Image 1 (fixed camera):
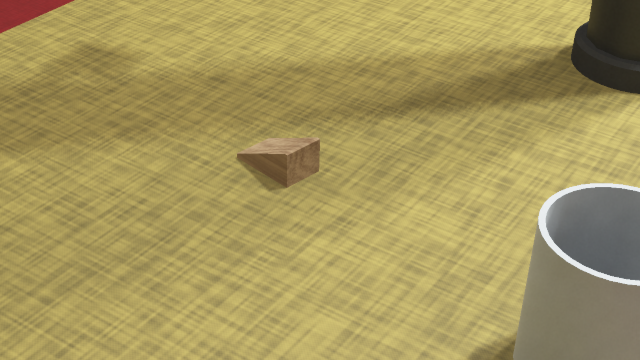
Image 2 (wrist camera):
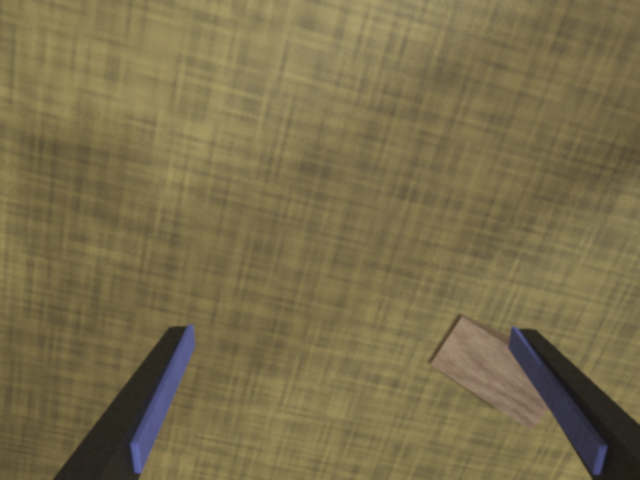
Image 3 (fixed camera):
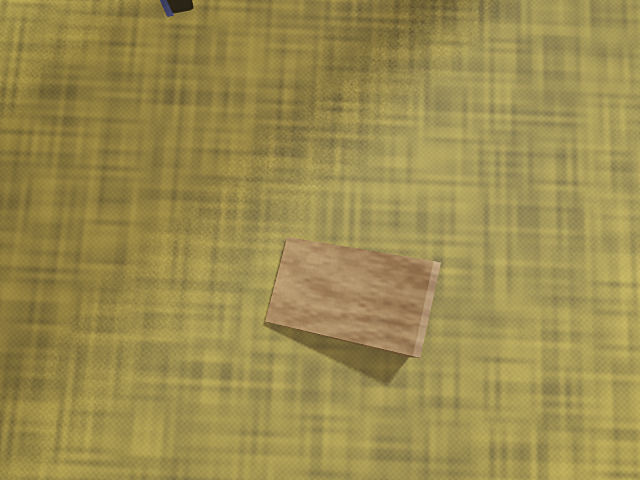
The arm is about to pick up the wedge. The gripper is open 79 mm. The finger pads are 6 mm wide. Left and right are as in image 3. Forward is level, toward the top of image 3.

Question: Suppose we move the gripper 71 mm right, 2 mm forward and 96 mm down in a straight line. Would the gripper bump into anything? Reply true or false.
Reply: true
